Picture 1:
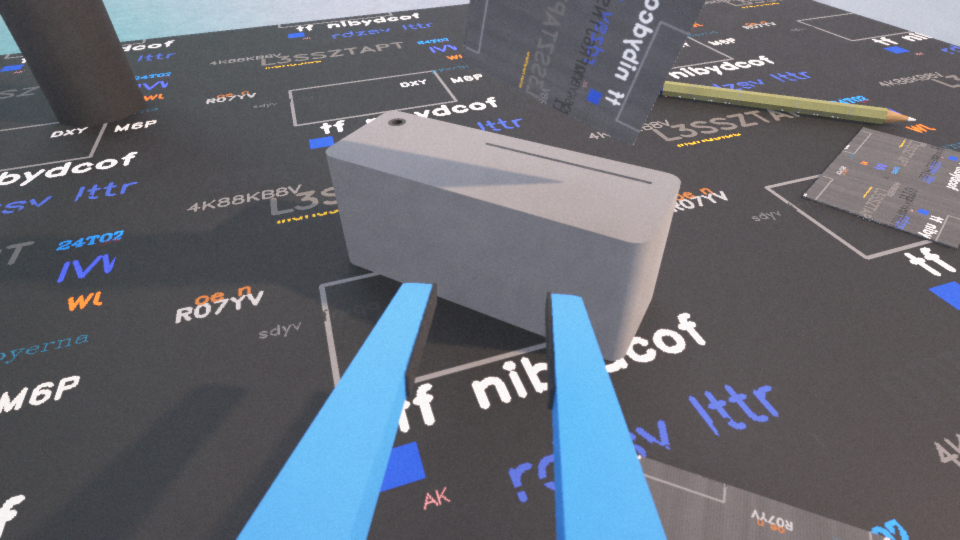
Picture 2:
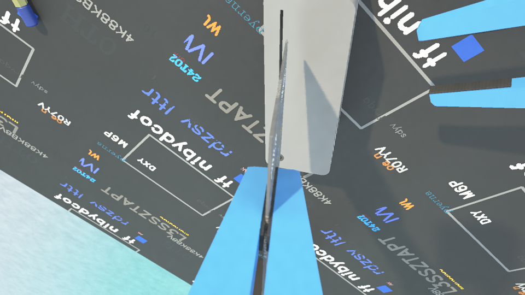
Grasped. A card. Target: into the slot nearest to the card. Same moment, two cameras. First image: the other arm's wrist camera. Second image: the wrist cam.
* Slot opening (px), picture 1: [563, 162]
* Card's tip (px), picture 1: [544, 103]
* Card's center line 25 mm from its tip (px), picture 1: [569, 18]
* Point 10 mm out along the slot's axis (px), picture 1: [565, 131]
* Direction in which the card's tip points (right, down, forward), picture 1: [-0.15, 0.56, 0.82]
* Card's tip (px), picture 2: [282, 101]
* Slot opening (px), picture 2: [280, 65]
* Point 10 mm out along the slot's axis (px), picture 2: [275, 77]
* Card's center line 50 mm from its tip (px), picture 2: [275, 158]
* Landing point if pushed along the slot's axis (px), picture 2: [292, 75]
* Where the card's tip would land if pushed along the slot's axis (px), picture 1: [540, 166]

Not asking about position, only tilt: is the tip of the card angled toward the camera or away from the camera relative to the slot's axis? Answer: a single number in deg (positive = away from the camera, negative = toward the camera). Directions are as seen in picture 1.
14

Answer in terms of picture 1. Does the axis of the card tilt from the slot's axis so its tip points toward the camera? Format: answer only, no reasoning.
No

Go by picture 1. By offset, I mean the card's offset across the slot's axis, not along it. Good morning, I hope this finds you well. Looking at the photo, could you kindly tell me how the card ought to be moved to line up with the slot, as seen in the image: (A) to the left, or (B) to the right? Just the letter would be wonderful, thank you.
B

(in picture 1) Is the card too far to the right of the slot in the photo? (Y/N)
N

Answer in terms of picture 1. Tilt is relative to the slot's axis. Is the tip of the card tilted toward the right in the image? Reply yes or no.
no

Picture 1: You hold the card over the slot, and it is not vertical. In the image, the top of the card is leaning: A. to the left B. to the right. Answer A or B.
B

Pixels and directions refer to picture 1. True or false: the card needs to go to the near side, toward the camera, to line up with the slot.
False

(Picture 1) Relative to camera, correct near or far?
Far

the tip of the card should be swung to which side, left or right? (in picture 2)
right

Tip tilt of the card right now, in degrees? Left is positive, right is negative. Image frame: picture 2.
+4°
